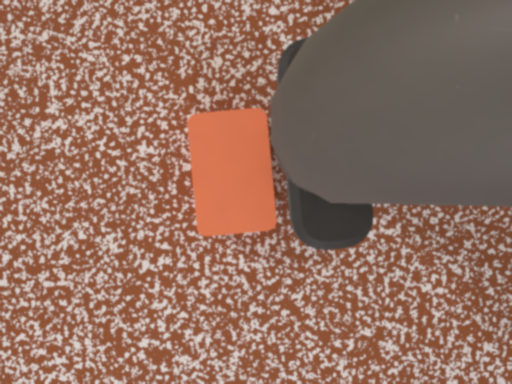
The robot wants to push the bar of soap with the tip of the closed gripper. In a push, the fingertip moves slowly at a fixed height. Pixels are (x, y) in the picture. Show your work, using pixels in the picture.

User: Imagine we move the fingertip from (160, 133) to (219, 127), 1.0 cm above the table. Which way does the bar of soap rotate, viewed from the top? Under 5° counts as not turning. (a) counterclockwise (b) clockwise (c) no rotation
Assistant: Center of mass: (232, 172)
Looking along the push, its line passes 3.5 cm left of the center of mass.
Pushing on the left turns it clockwise.
Answer: b
